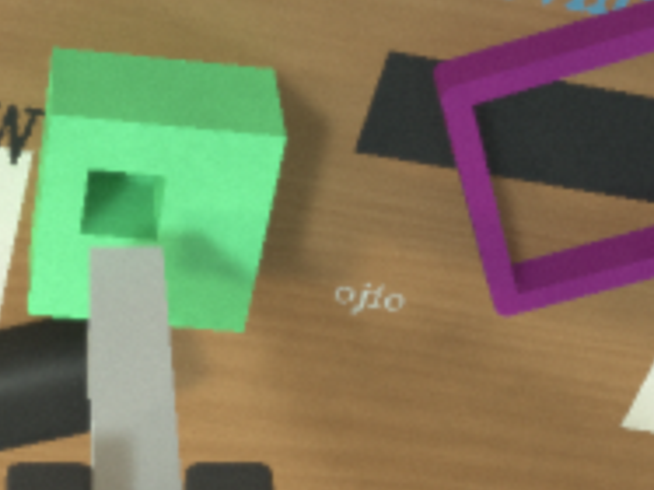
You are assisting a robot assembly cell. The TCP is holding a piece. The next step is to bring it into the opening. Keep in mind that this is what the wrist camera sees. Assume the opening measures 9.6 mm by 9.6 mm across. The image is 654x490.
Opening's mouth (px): x=122, y=205
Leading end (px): x=125, y=276
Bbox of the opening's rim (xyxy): [79, 168, 167, 240]
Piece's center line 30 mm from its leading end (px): x=133, y=448
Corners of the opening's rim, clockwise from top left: x=88, y=168, x=167, y=176, x=156, y=240, x=79, y=233
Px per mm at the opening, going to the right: 8.2
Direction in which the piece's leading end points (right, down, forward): [-0.01, -0.62, 0.79]
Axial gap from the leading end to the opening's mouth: 10.8 mm
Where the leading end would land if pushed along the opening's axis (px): x=123, y=223
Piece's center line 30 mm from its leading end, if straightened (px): x=131, y=448
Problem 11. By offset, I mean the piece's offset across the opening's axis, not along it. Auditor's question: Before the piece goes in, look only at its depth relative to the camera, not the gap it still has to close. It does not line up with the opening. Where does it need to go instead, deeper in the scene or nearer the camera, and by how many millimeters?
Nearer the camera, 2.7 mm
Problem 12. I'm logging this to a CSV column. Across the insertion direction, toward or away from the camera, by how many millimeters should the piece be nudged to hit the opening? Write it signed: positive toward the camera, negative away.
2.7
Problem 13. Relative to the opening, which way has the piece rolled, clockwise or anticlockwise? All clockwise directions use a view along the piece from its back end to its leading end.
Anticlockwise
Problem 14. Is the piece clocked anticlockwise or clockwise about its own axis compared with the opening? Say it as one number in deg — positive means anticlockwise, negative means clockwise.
6
